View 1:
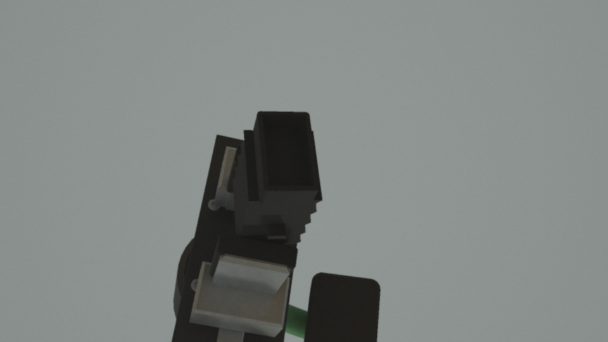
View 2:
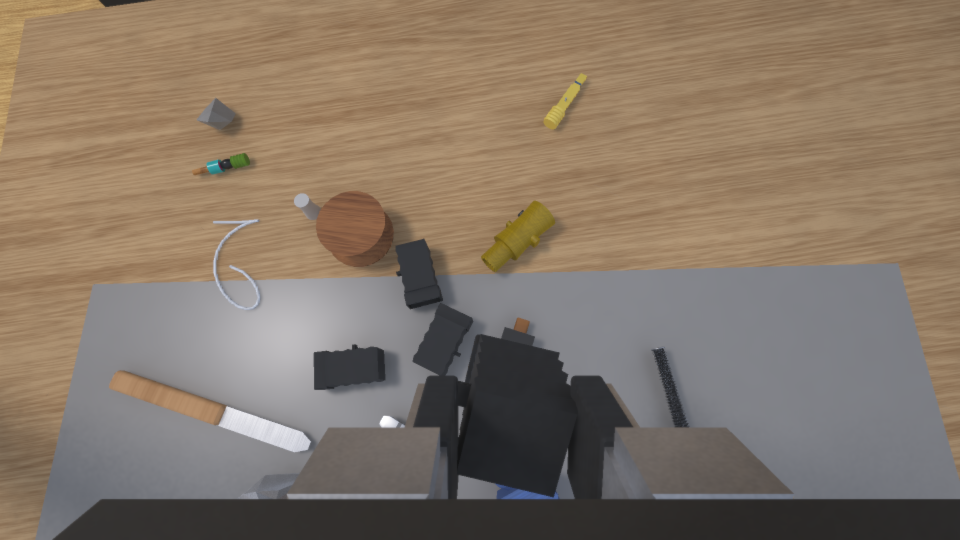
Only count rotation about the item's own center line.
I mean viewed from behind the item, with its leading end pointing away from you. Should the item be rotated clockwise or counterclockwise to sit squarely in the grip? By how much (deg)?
13.0° counterclockwise
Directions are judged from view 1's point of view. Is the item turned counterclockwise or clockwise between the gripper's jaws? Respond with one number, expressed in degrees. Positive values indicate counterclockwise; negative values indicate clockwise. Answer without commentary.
13.0
